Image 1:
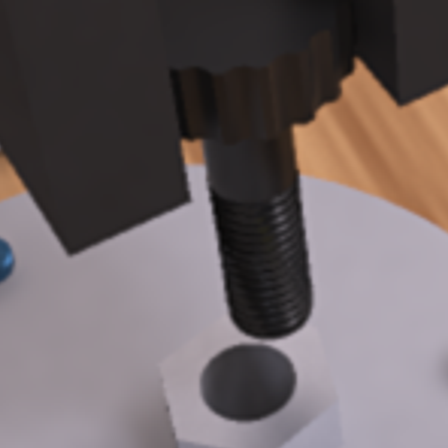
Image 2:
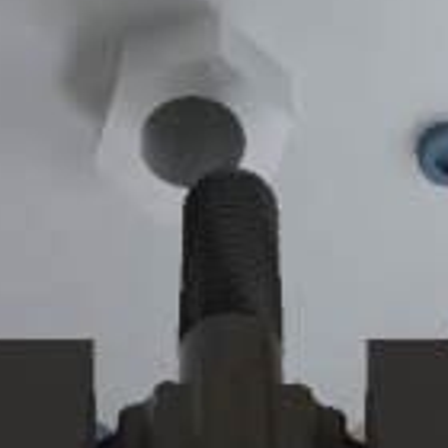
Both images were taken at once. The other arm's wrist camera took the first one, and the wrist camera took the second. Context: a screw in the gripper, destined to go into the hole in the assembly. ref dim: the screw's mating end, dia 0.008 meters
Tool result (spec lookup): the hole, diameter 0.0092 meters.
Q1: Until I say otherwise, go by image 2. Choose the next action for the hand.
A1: Move the screw 3 mm left. Then push it straight in.
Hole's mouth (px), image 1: [248, 381]
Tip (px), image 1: [271, 308]
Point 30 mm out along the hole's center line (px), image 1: [214, 169]
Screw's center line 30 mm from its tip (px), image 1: [239, 78]
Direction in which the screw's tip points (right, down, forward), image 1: [0.01, 0.67, 0.74]
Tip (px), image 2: [230, 206]
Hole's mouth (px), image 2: [192, 142]
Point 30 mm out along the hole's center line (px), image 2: [185, 371]
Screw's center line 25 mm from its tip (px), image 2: [230, 411]
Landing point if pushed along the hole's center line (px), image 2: [230, 144]
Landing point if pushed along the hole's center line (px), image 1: [279, 367]

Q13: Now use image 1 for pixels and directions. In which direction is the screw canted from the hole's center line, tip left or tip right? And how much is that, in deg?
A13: 0°

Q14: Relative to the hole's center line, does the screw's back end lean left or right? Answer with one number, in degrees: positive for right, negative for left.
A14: 0

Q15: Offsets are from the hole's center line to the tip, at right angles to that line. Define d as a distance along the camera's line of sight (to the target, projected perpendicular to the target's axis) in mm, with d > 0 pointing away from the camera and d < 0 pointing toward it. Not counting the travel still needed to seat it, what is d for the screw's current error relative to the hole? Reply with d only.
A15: 1

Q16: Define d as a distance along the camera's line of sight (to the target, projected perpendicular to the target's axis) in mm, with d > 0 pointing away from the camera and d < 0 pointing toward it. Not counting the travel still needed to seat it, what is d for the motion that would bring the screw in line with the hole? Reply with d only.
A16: -1
